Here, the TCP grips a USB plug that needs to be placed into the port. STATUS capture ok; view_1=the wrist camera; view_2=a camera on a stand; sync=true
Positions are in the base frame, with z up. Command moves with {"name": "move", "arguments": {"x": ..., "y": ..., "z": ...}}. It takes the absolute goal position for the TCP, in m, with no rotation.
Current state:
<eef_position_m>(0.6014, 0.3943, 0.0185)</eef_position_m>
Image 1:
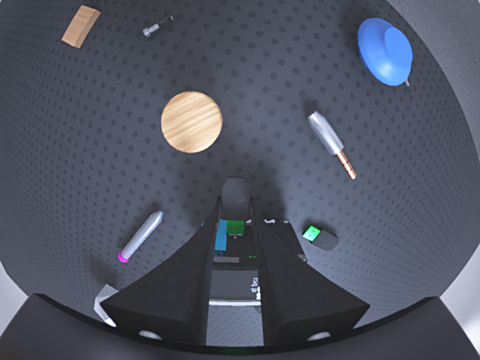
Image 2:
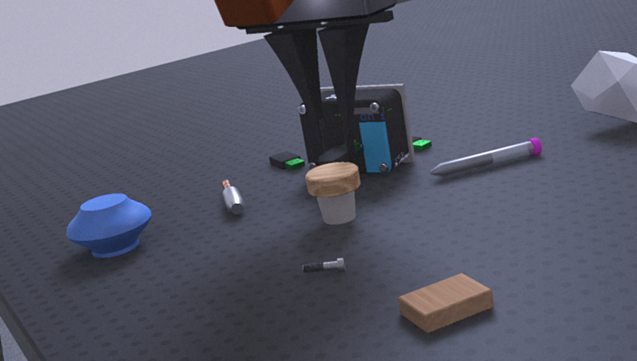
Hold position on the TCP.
{"name": "move", "arguments": {"x": 0.6014, "y": 0.3943, "z": 0.0185}}
